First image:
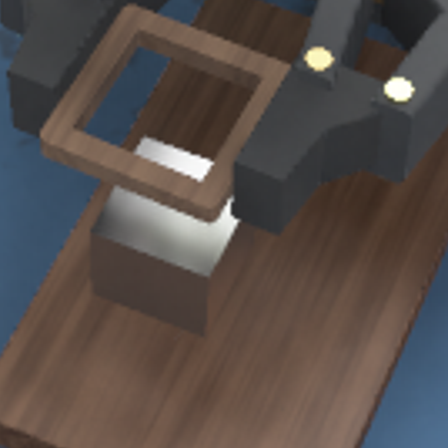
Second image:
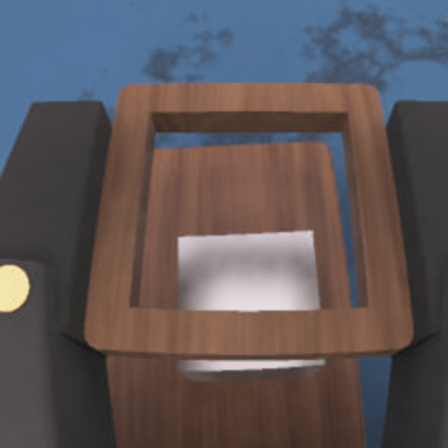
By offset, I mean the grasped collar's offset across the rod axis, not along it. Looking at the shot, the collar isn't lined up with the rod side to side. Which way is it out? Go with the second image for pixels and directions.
Right

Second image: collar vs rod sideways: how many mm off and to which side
0.6 mm, right

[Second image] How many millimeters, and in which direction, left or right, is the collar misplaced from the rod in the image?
0.6 mm, right

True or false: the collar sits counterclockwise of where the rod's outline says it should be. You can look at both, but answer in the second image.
False.

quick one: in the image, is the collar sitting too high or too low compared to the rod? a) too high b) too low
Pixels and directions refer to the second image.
a

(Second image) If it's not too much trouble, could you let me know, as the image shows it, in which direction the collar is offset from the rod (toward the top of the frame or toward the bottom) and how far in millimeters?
Toward the top of the frame, 2.6 mm

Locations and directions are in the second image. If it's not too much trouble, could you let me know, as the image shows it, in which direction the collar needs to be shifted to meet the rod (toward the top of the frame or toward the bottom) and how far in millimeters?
Toward the bottom of the frame, 2.6 mm
